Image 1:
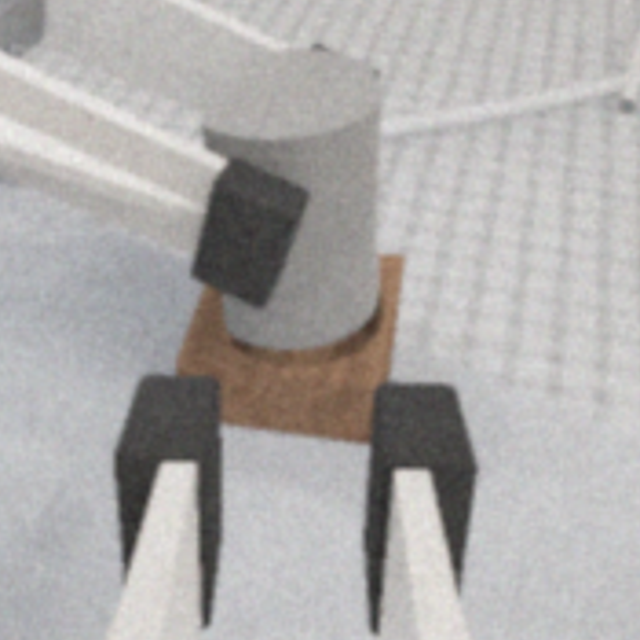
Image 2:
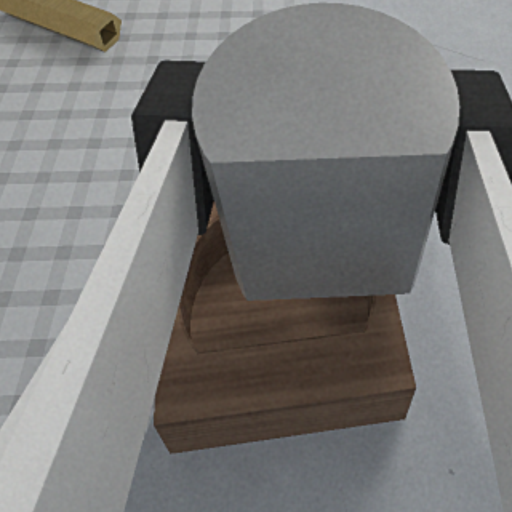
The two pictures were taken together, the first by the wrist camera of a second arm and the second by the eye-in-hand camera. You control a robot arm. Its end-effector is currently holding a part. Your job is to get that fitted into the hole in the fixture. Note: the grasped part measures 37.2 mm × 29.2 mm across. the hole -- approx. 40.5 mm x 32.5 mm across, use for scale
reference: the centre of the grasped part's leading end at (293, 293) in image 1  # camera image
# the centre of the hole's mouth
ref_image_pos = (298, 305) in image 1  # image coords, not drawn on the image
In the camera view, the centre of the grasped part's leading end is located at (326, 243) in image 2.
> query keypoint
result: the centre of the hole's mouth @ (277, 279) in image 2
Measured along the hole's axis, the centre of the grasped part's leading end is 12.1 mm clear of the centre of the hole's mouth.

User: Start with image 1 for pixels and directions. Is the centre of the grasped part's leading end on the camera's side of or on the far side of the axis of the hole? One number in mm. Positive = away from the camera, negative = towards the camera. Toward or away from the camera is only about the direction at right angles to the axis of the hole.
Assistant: -10
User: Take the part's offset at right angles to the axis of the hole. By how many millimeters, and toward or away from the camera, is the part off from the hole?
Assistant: 10 mm toward the camera.
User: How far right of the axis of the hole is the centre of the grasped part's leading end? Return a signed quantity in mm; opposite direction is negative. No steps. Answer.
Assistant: -1
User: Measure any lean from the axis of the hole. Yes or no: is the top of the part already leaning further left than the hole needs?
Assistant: yes
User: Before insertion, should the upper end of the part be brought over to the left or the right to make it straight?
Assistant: right
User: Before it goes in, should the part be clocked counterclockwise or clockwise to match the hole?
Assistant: counterclockwise
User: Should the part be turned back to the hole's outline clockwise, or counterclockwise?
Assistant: counterclockwise
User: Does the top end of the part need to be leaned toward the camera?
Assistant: Yes
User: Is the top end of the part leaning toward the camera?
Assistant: No
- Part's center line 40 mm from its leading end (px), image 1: (283, 128)
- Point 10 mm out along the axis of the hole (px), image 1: (298, 272)
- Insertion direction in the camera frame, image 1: [-0.01, 0.72, 0.70]
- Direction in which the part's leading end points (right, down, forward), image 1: [0.05, 0.74, 0.67]
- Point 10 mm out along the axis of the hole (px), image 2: (275, 256)
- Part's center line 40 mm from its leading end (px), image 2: (325, 125)
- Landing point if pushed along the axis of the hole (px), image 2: (325, 272)
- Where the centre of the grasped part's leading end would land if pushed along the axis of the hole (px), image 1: (292, 333)
